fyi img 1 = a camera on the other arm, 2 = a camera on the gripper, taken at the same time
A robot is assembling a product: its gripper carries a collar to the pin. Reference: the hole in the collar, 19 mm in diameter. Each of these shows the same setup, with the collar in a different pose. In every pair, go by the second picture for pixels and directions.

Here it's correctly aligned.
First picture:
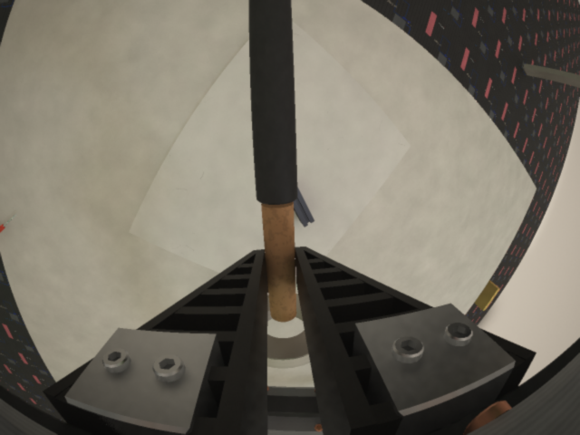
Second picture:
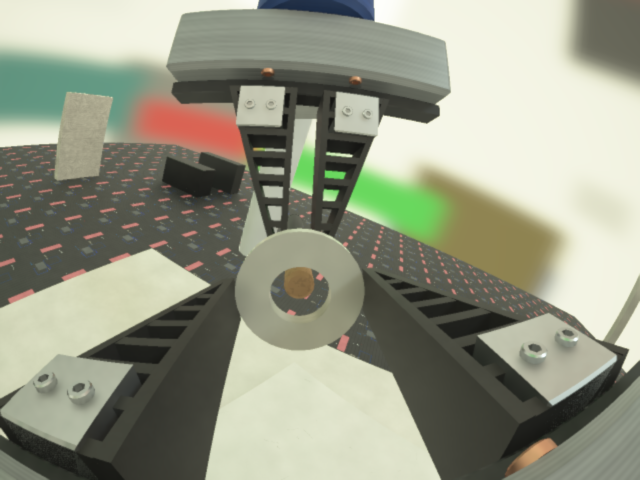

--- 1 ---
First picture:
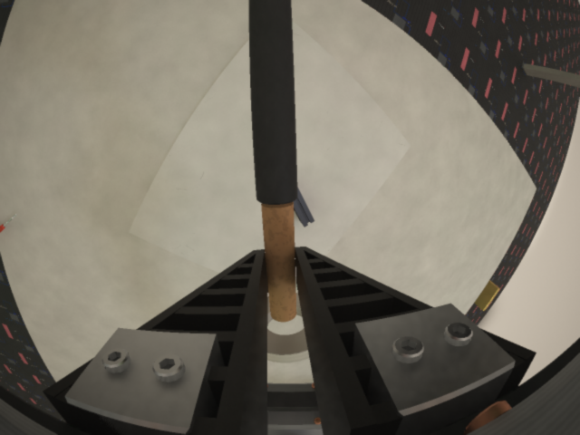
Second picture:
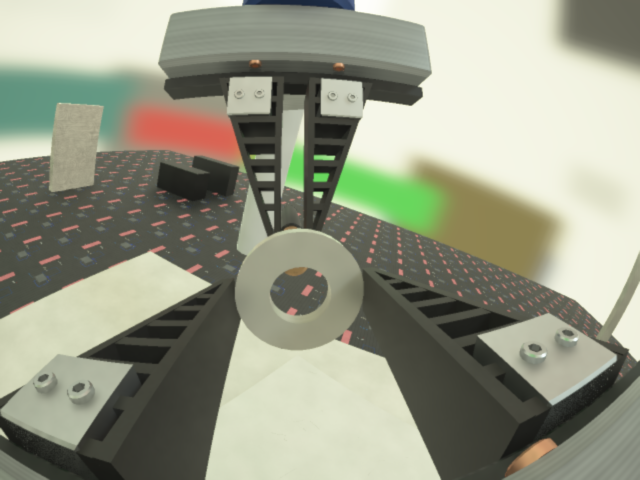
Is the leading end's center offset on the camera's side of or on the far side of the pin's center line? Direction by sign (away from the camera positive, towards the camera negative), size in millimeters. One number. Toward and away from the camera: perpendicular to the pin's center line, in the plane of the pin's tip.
7
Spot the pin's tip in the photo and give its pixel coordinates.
(294, 263)
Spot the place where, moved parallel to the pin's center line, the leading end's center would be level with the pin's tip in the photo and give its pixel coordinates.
(297, 280)
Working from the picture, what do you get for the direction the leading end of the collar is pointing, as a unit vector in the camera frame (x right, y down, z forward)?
[-0.17, -0.22, 0.96]
